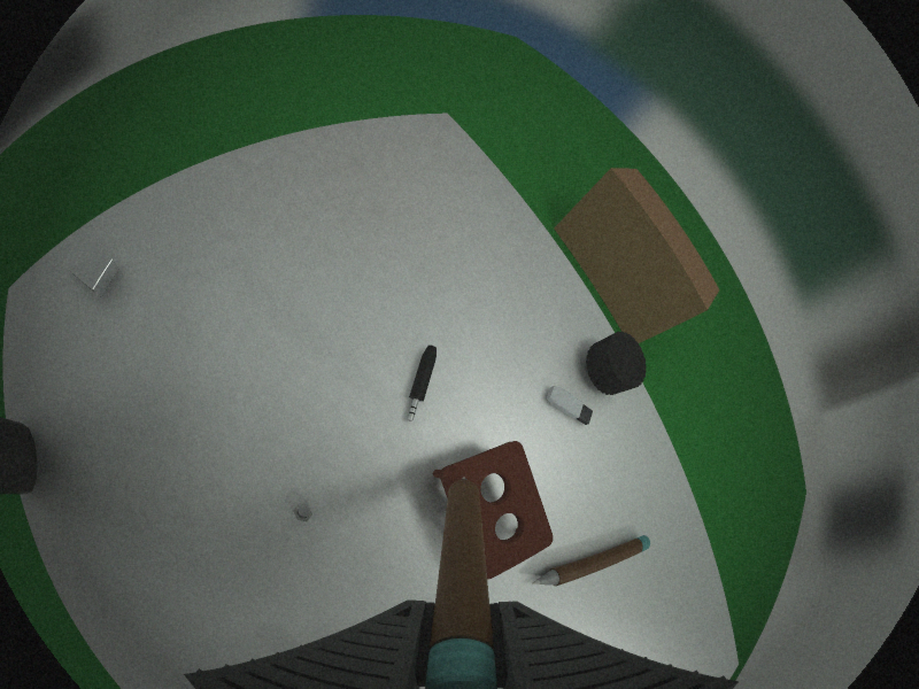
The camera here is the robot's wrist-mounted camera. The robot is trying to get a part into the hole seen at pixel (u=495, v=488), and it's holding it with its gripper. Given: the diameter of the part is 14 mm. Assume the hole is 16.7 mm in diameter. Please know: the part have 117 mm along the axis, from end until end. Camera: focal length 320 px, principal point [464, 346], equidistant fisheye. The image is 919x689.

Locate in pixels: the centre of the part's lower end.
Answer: [464, 478]

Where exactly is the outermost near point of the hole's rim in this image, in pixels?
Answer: [481, 486]

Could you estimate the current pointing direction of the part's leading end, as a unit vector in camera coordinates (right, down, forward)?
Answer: [0.00, 0.00, 1.00]

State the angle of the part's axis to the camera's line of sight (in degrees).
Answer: 23 deg

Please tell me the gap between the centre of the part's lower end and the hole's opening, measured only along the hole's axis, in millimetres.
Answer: 3 mm

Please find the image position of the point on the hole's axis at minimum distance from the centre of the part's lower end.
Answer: [498, 488]

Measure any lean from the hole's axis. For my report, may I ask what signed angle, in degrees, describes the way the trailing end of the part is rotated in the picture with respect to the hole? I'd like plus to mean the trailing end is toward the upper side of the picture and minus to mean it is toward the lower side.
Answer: -24°

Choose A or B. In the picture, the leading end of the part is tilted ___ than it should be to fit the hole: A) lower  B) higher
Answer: B

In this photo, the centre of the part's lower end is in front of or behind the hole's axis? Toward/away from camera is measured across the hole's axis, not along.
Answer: In front

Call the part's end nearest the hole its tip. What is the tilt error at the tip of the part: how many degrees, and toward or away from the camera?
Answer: 17° away from the camera

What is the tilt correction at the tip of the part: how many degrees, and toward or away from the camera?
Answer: 17° toward the camera
